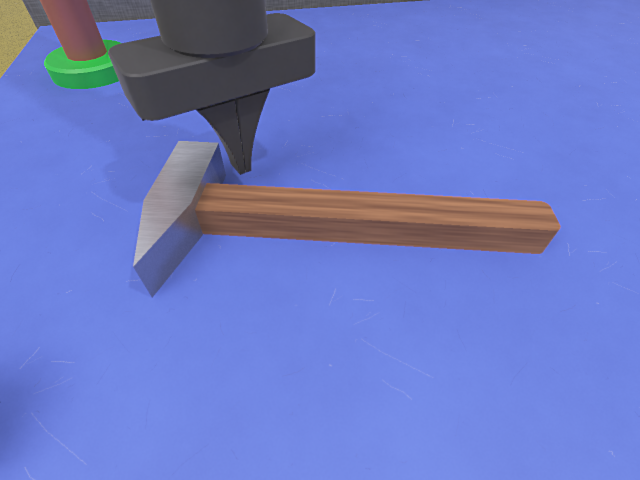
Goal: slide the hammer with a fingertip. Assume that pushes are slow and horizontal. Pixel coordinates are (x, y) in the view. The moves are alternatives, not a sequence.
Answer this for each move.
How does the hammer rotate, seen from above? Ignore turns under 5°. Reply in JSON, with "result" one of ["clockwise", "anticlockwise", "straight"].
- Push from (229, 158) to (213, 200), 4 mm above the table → {"result": "straight"}
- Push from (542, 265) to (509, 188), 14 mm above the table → {"result": "anticlockwise"}
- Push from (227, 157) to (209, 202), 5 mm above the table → {"result": "straight"}
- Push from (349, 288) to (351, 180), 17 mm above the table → {"result": "anticlockwise"}
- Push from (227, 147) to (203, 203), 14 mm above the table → {"result": "straight"}
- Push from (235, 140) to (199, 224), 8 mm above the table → {"result": "straight"}
